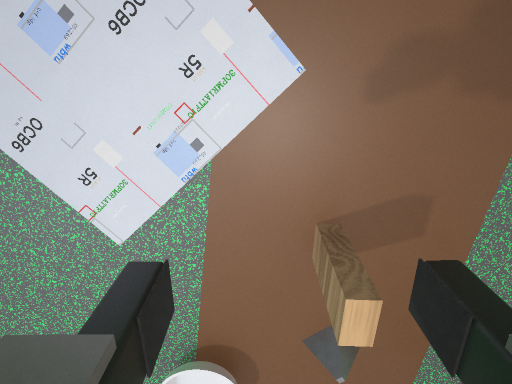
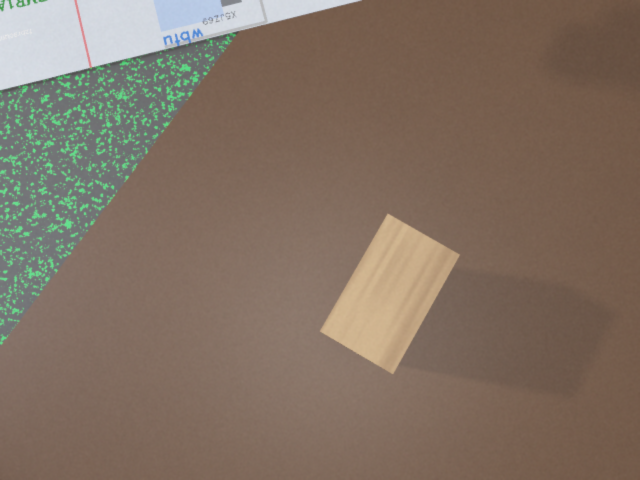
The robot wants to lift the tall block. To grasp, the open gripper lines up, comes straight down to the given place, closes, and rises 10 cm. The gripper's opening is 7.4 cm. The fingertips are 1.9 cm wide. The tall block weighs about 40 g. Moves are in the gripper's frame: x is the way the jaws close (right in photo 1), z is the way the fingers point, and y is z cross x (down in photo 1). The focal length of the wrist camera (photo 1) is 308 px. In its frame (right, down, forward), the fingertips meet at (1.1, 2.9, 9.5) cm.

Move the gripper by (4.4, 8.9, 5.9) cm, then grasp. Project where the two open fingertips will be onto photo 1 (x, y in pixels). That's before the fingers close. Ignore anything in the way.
(288, 346) and (414, 346)

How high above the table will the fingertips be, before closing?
9.6 cm

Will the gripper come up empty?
Yes

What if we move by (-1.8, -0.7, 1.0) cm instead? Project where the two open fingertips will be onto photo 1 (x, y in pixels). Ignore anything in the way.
(123, 248) and (345, 247)

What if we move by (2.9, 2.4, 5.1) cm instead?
(263, 259) and (414, 258)
